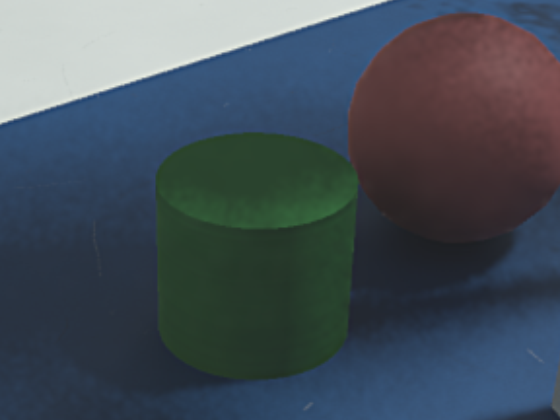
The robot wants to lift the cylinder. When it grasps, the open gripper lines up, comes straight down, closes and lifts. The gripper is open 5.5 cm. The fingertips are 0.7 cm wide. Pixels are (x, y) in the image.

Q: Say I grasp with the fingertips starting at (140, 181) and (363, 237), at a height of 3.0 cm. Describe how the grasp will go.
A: It's held firmly, and lifts cleanly.
